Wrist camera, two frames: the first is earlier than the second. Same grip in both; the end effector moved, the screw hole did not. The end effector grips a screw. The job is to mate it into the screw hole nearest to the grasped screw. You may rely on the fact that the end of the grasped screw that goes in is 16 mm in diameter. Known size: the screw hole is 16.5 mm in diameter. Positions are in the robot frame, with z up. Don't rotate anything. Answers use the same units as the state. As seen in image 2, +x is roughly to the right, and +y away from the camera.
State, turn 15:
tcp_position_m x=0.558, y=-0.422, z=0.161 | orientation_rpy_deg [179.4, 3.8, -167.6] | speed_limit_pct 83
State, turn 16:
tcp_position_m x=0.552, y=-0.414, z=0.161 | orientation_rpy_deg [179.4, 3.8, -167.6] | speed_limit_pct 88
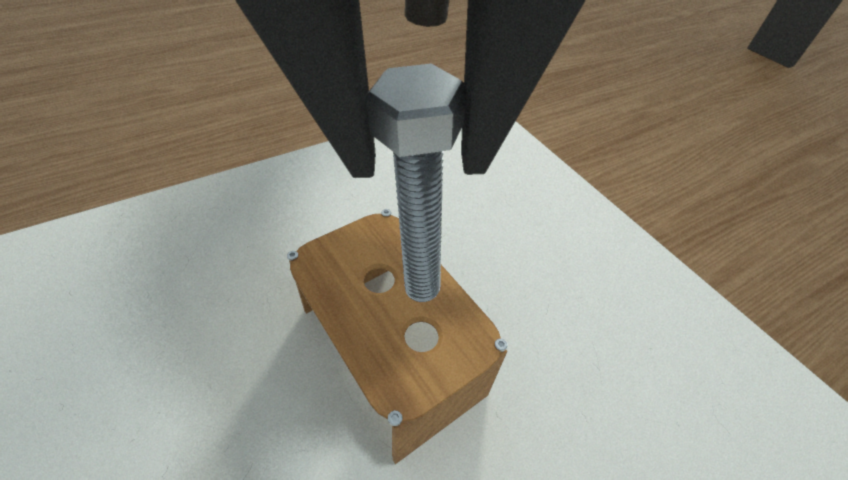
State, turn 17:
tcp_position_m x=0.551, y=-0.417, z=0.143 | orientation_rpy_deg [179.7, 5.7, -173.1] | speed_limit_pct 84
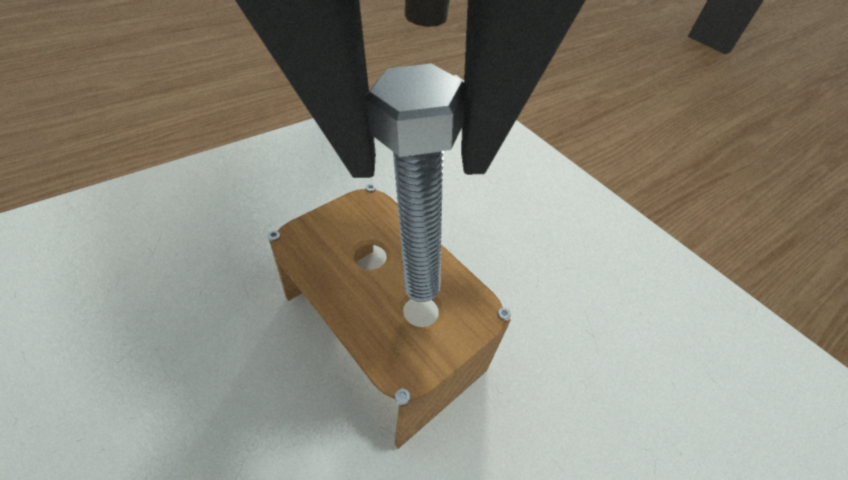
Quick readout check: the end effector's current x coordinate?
0.551 m
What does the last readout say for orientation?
[179.7, 5.7, -173.1]
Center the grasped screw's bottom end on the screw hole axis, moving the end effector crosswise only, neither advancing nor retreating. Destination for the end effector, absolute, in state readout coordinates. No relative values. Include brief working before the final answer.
Now at x=0.551, y=-0.417, z=0.143
Move by x=0.001, y=-0.004, z=0.000
x: 0.551 + 0.001 = 0.552
y: -0.417 - 0.004 = -0.421
z: 0.143 + 0.000 = 0.143
Final answer: x=0.552, y=-0.421, z=0.143
